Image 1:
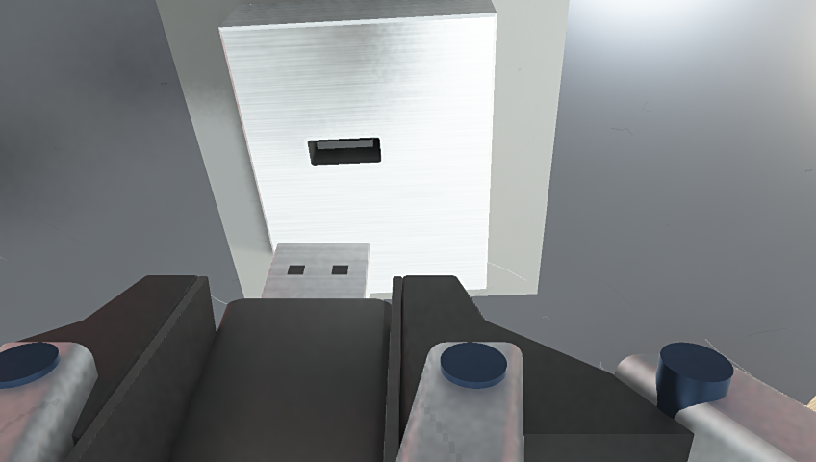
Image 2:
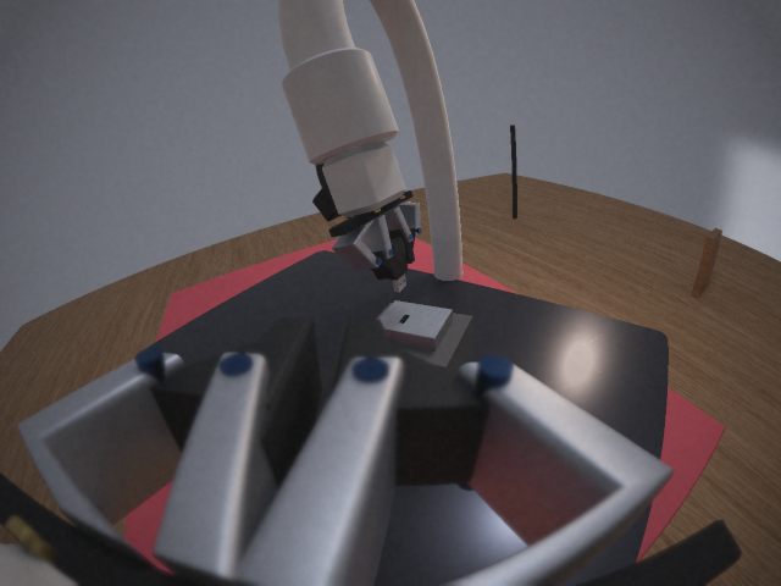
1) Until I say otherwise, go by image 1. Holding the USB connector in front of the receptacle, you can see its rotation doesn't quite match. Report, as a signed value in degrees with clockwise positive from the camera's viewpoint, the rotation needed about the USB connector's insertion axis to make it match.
-3 degrees
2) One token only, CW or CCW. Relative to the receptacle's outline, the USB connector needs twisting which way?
CCW
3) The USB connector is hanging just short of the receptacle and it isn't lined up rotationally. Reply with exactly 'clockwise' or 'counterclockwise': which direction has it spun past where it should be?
clockwise
